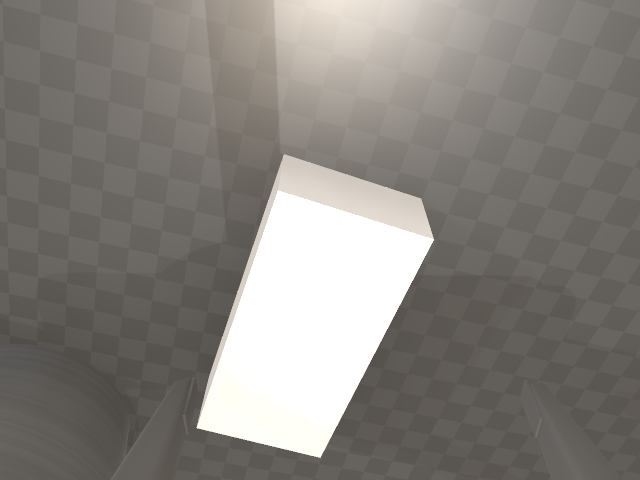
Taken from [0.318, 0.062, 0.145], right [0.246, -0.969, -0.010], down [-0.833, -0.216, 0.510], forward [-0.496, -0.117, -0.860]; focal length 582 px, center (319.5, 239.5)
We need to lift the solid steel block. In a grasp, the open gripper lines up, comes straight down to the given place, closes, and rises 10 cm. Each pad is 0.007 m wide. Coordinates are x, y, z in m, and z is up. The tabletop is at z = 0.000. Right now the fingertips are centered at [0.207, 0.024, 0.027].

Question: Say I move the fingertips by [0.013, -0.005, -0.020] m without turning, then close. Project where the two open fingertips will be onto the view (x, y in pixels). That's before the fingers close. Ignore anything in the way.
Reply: [232, 308] and [536, 311]

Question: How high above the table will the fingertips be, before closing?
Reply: 0.007 m

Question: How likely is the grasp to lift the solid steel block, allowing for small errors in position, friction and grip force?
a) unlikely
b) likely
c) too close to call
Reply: c
